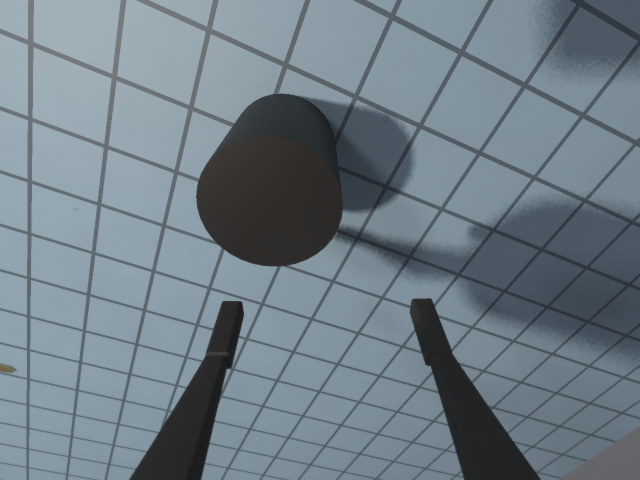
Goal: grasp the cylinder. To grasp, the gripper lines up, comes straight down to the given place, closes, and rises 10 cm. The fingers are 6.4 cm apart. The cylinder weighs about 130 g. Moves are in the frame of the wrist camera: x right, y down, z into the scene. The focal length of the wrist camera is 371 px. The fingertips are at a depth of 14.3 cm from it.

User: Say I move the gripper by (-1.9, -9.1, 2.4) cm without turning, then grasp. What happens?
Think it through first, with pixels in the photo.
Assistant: Open fingertips: (213, 94) and (355, 92)
Their height above the table: 1.1 cm
Way in: clear.
The fingers overlap it by 5.6 cm from their tips.
They only catch its edge, so the first finger pushes it aside.
Answer: A finger catches its edge, and pushes it aside.

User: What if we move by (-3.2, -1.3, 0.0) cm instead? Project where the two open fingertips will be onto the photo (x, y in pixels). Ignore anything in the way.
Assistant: (161, 273) and (328, 271)

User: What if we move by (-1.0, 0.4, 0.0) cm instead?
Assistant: (218, 319) and (385, 316)

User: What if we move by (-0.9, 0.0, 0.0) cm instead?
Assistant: (220, 307) and (387, 305)
